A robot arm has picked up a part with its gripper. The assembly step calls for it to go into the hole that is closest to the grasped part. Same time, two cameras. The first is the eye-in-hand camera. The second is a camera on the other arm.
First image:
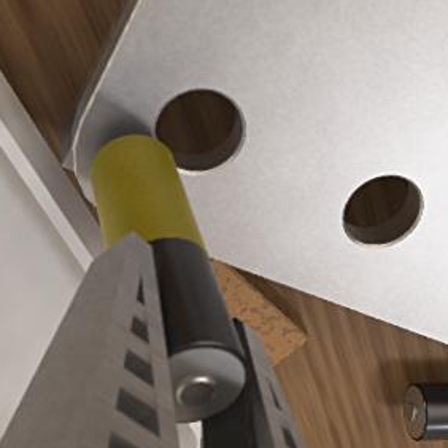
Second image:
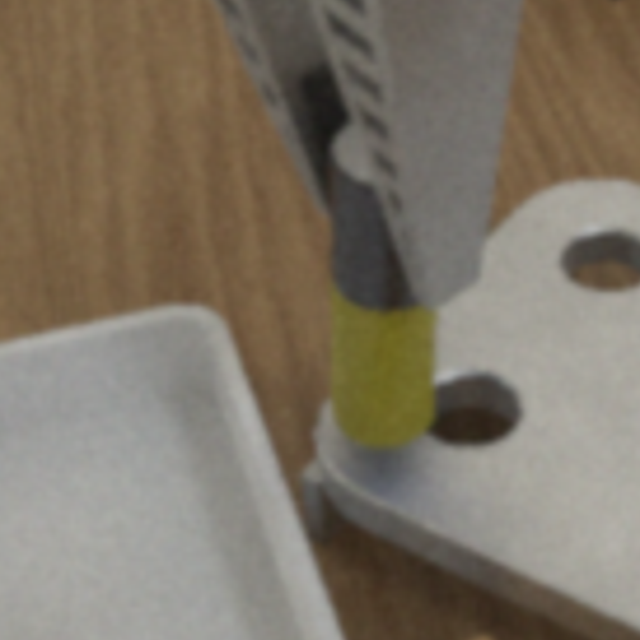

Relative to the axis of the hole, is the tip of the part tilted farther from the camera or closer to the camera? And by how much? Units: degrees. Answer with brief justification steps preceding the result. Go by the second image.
Tip at [383, 410]
30 mm back along its center line: [385, 263]
If it were straight, that would be at [372, 249]
The difference has a component of 14.3 px closer to the camera
At about 4.92 px/mm, that's 14.3 / 4.92 = 2.9 mm
Its back end leans asin(2.9 / 30) = 6° that way, so its tip points farther from the camera
Answer: 6 degrees farther
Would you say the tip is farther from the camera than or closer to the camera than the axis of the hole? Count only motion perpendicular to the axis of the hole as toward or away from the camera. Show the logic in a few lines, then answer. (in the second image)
The second image: tip at [383, 410], hole at [469, 408]
The first image: tip at [132, 170], hole at [199, 133]
Let g be the gap along the axis, d the offset away from the second image's camera, and s the offset to the right in the second image
s ≈ -12.3 mm
In the second image it looks -0.1 mm out along the axis: 0.71 g + 0.7 d + 0.02 s = -0.1
In the first image it looks 2.4 mm out along the axis: 0.45 g - 0.88 d + 0.13 s = 2.4
Solving: g = 3.1 mm, d = -3.0 mm
Answer: Closer
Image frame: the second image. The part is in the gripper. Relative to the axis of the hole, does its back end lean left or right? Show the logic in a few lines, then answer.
Tip at [383, 410]
30 mm back along its center line: [385, 263]
If it were straight, that would be at [372, 249]
The difference has a component of 13.3 px right
At about 7.72 px/mm, that's 13.3 / 7.72 = 1.7 mm
Its back end leans asin(1.7 / 30) = 3° that way, so its tip points left
Answer: Right
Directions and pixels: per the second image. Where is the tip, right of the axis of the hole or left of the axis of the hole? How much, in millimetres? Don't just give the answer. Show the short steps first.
Tip at [383, 410], hole at [469, 408]
Gap along the axis ≈ 3.2 mm
Pushed straight in, it lands at [384, 426]
Its miss has a component of 86.2 px left
Scale that way ≈ 6.99 px/mm
Offset = 86.2 / 6.99 = 12.3 mm
Answer: 12.3 mm left
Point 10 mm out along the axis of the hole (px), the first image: [208, 160]
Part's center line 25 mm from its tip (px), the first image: [159, 262]
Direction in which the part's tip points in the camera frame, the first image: [-0.27, -0.60, 0.75]
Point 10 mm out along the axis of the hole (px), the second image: [468, 358]
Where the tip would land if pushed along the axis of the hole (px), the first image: [131, 162]
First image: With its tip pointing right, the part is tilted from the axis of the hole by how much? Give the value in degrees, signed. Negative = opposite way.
-3
